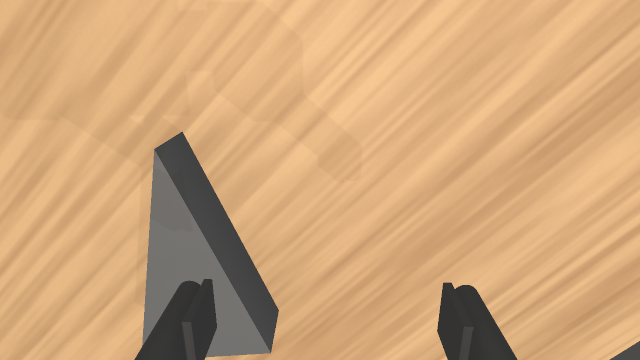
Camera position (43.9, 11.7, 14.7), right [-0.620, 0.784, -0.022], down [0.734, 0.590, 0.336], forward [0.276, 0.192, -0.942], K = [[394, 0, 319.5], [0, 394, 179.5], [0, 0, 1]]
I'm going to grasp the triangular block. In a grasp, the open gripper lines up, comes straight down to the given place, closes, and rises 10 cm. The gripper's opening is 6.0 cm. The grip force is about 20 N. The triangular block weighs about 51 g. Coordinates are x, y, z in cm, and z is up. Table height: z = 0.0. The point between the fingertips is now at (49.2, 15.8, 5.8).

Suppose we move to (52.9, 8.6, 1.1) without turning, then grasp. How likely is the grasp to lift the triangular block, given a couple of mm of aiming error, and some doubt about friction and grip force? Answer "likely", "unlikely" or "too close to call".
unlikely

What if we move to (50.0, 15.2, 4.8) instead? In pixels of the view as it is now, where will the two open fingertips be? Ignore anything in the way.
(191, 287) and (394, 290)

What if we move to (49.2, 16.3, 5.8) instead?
(229, 312) and (452, 315)
